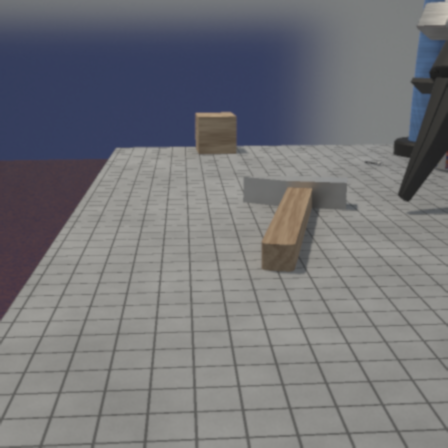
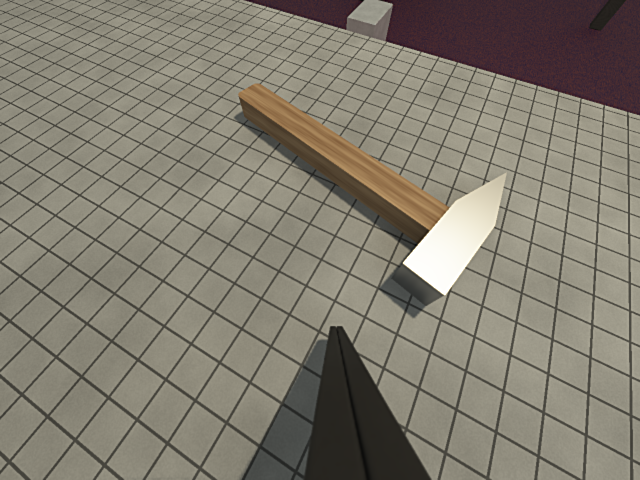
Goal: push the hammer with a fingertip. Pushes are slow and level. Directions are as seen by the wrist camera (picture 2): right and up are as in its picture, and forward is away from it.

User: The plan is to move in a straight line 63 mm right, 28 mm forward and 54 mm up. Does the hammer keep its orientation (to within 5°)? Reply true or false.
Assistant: true

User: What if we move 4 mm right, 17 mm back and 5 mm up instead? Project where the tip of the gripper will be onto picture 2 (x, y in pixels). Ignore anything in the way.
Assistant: [347, 339]

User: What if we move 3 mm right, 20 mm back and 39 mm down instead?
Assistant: [346, 444]
